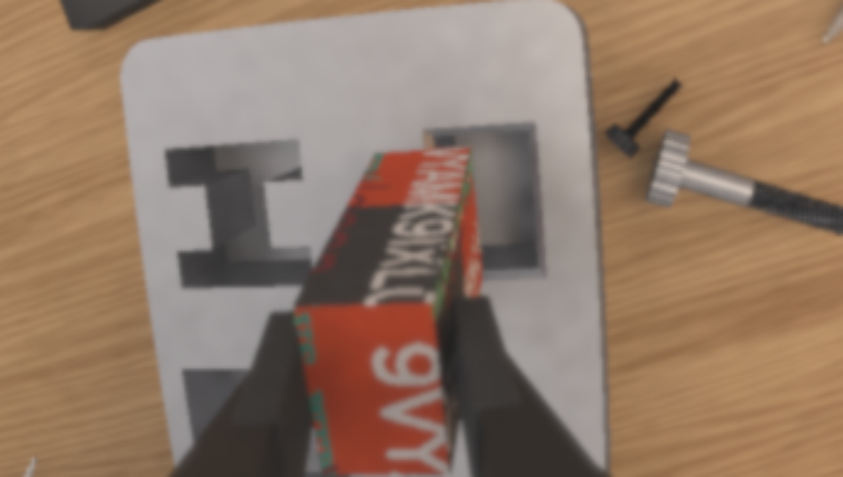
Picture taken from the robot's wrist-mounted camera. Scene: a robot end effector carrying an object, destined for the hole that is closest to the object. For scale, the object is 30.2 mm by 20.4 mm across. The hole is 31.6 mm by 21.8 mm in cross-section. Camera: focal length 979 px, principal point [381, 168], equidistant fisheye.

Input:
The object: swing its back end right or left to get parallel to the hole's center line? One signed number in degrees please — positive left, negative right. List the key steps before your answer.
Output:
Leading end at [429, 216]
50 mm back along its center line: [396, 323]
If it were straight, that would be at [370, 273]
The difference has a component of 24.4 px right
At about 5.81 px/mm, that's 24.4 / 5.81 = 4.2 mm
Its back end leans asin(4.2 / 50) = 5° that way, so its leading end points left
Answer: 5

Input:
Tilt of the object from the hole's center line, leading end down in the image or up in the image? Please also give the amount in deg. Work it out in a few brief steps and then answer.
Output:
Leading end at [429, 216]
50 mm back along its center line: [396, 323]
If it were straight, that would be at [370, 273]
The difference has a component of 50.2 px down in the image
At about 5.73 px/mm, that's 50.2 / 5.73 = 8.8 mm
Its back end leans asin(8.8 / 50) = 10° that way, so its leading end points up in the image
Answer: Up, 10°

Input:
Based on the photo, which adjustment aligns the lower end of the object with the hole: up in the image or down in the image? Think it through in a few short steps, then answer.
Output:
Leading end at [429, 216], hole at [484, 204]
Gap along the axis ≈ 10.9 mm
Pushed straight in, it lands at [439, 207]
Its miss has a component of 5.0 px down in the image
Scale that way ≈ 4.37 px/mm
Offset = 5.0 / 4.37 = 1.1 mm
Answer: Up

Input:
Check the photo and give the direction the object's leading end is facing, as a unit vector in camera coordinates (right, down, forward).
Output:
[0.16, -0.32, 0.94]
